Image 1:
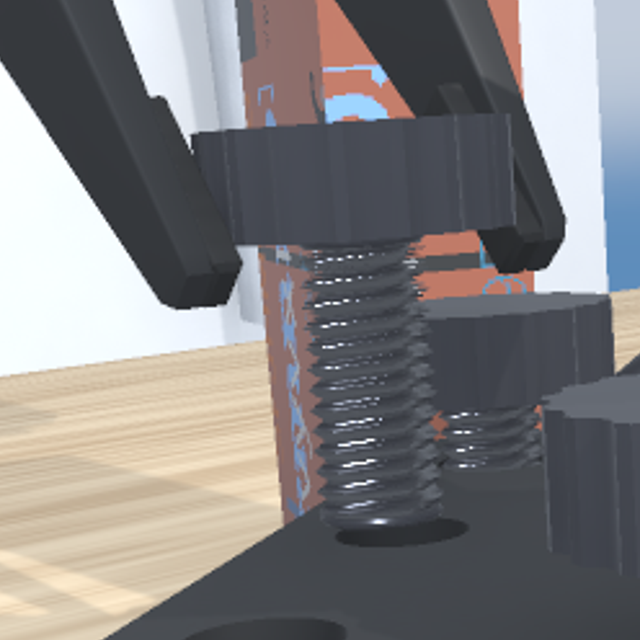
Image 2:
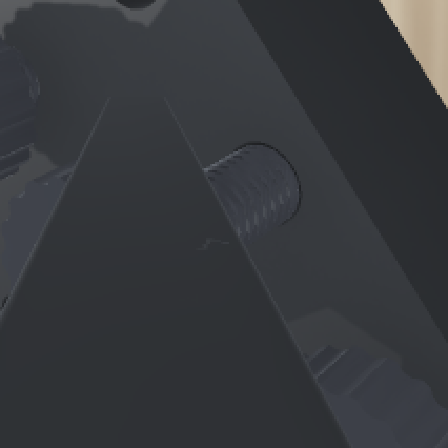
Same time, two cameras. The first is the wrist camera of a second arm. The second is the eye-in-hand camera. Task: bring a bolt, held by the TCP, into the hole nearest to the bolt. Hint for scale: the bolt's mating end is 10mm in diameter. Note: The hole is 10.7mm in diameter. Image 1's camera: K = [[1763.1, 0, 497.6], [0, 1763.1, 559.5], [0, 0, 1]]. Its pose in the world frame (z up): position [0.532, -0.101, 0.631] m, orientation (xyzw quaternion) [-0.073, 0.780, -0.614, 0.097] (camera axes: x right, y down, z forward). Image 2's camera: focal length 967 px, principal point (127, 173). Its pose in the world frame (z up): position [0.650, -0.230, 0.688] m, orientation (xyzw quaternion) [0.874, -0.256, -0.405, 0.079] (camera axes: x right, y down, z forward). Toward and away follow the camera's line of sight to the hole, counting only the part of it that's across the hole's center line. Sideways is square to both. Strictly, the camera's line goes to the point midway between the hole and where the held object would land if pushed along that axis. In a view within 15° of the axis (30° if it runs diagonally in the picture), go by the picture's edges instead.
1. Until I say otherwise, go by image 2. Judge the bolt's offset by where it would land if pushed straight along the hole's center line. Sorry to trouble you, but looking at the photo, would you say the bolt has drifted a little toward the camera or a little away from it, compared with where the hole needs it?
toward
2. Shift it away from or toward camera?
Away
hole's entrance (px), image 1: (402, 531)
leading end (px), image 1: (382, 517)
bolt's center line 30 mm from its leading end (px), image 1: (351, 127)
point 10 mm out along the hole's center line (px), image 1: (392, 406)
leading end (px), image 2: (265, 183)
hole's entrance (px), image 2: (262, 184)
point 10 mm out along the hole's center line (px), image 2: (211, 216)
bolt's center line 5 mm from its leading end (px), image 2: (239, 198)
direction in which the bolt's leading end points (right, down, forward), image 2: [0.67, -0.35, 0.66]
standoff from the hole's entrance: 0.1 cm
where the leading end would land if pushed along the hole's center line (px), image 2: (271, 179)
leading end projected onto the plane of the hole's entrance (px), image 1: (383, 532)
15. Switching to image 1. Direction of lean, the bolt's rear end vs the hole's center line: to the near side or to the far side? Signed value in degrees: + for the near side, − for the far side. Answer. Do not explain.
0
